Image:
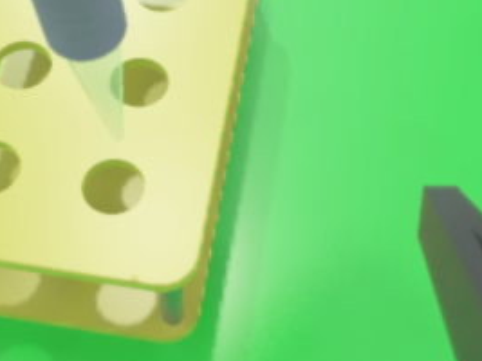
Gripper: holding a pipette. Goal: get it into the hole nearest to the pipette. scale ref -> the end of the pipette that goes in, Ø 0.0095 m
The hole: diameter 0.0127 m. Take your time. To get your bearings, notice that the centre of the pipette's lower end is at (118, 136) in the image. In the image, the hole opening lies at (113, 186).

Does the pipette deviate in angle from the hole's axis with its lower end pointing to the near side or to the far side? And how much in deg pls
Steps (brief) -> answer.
Lower end at (118, 136)
30 mm back along its center line: (86, 29)
If it were straight, that would be at (101, 26)
The difference has a component of 0.1 px to the near side
At about 5.7 px/mm, that's 0.1 / 5.7 = 0.0 mm
Its back end leans asin(0.0 / 30) = 0° that way
Answer: 0 deg
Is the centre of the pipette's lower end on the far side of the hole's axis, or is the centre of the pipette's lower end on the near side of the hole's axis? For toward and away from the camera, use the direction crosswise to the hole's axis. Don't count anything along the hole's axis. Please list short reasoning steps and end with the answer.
Lower end at (118, 136), hole at (113, 186)
Gap along the axis ≈ 29.5 mm
Pushed straight in, it lands at (129, 214)
Its miss has a component of 30.4 px to the near side
Scale that way ≈ 4.5 px/mm
Offset = 30.4 / 4.5 = 6.8 mm
Answer: near side
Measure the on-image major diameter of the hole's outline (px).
64
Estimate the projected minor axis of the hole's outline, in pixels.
56
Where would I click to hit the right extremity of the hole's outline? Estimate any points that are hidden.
(144, 181)
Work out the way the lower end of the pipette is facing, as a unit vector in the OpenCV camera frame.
[0.04, 0.47, 0.88]
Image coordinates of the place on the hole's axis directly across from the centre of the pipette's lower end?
(99, 105)
